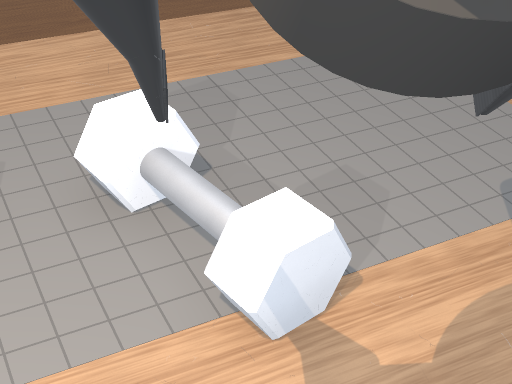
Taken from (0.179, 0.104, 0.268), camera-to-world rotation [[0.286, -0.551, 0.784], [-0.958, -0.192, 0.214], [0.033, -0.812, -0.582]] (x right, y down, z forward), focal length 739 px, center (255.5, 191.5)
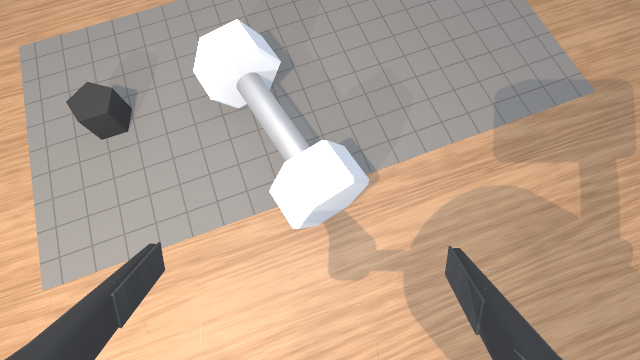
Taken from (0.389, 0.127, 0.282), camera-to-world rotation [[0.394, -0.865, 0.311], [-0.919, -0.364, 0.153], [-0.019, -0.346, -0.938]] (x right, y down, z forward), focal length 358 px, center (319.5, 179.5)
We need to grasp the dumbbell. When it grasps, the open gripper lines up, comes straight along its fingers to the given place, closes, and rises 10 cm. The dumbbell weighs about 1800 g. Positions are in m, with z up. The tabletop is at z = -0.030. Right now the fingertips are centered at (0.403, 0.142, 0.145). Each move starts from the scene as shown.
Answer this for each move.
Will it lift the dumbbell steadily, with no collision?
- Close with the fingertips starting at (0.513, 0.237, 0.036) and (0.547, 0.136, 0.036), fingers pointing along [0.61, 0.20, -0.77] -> No.
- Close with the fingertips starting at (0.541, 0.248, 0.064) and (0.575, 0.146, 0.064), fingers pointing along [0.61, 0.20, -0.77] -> No.
